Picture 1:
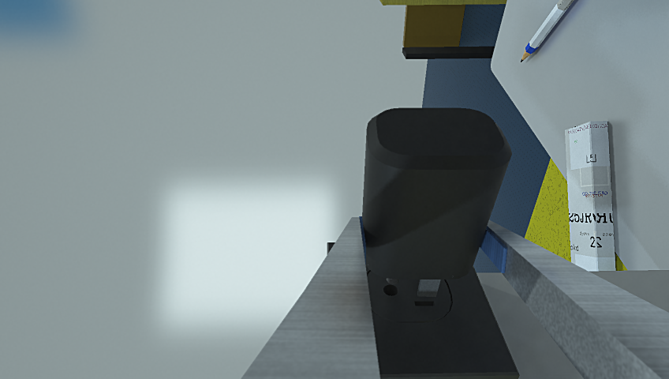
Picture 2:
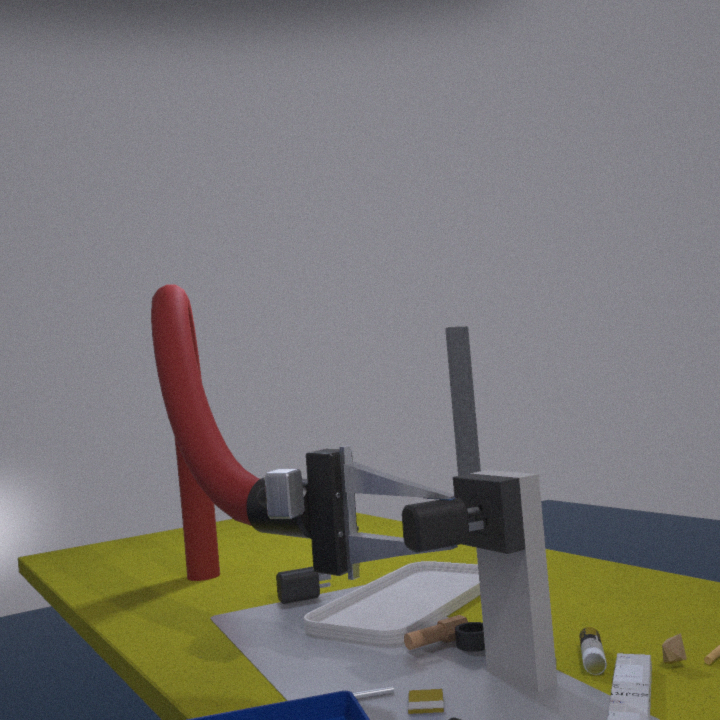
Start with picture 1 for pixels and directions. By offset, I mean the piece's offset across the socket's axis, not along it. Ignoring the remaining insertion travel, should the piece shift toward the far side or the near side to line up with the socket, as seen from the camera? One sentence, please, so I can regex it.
It should shift toward the near side.
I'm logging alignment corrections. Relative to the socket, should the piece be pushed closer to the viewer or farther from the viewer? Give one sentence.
It should be pushed closer to the viewer.
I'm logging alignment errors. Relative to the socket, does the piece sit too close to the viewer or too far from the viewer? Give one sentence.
It sits too far from the viewer.
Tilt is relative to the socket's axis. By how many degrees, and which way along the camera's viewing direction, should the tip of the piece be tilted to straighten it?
8° toward the camera
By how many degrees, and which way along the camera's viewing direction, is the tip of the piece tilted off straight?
8° away from the camera
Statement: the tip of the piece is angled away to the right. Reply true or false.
false
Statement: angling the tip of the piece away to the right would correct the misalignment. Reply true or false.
true
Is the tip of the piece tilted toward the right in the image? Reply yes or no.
no
